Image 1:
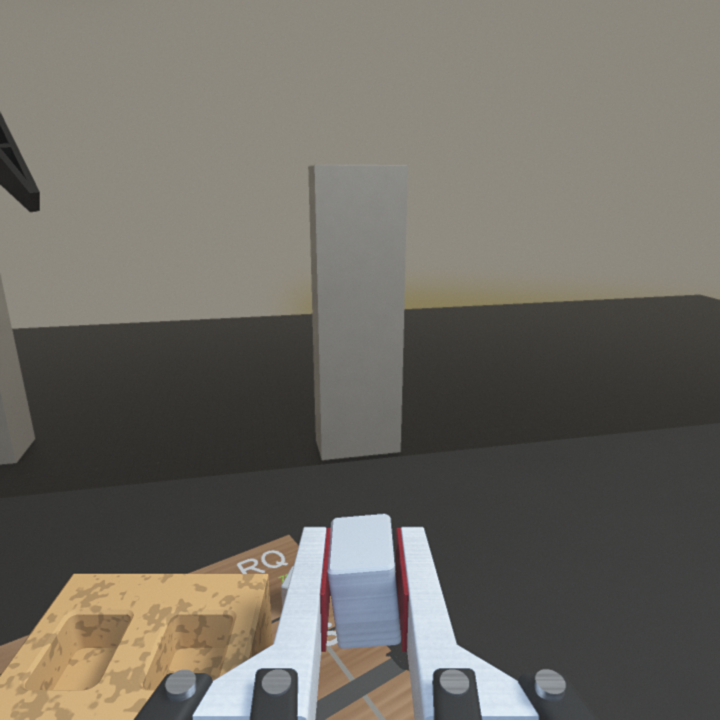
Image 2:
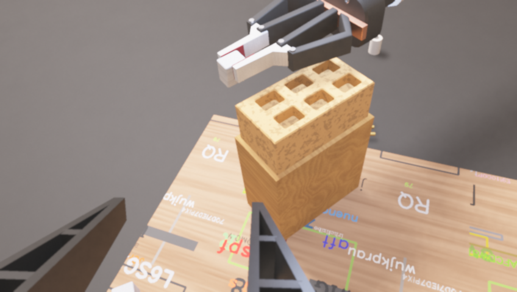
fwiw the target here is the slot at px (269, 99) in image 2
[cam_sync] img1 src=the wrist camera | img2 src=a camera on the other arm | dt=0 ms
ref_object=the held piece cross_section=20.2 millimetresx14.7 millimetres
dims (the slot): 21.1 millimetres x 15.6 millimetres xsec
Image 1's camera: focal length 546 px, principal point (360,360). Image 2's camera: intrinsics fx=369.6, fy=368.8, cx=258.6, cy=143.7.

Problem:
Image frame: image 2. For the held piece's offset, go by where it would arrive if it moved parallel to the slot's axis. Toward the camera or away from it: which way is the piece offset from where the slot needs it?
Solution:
Away
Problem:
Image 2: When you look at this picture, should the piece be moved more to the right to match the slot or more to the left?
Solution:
right
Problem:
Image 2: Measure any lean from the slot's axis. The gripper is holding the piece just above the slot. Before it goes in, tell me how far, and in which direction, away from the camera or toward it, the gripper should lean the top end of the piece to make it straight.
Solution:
5 degrees, away from the camera
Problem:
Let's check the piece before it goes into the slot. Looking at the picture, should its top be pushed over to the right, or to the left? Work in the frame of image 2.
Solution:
Left
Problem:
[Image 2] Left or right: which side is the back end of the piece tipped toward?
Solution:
Right
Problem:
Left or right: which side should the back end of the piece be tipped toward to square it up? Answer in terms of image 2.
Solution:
Left
